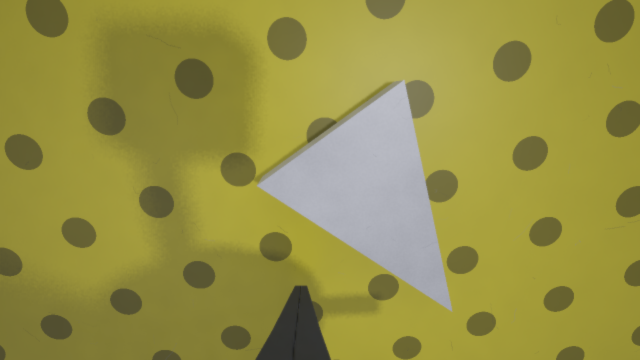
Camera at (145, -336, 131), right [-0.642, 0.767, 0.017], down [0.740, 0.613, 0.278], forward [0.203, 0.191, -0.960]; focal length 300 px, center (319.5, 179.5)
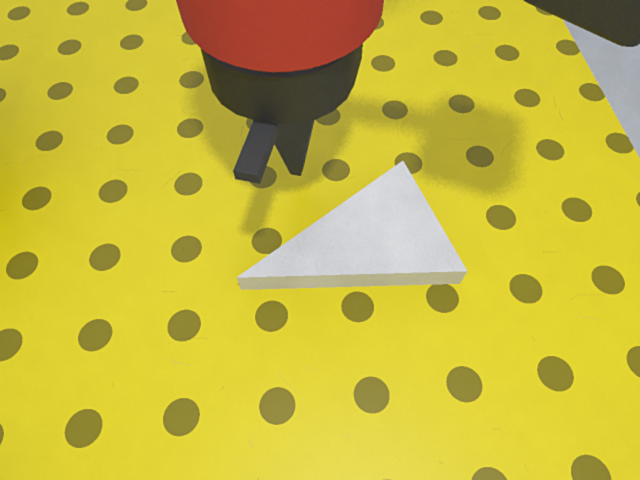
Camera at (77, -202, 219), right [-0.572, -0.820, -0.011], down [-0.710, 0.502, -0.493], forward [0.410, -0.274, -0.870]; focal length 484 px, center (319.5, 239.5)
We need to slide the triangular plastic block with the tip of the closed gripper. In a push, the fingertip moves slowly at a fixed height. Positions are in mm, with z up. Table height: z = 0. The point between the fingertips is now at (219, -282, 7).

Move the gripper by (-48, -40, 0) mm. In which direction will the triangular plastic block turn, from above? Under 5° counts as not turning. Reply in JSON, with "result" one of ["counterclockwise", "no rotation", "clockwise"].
{"result": "clockwise"}

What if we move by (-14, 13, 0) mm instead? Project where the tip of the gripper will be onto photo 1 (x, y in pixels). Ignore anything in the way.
(340, 285)

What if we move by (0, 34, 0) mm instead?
(354, 325)

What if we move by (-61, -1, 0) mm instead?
(386, 197)

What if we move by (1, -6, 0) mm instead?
(289, 284)
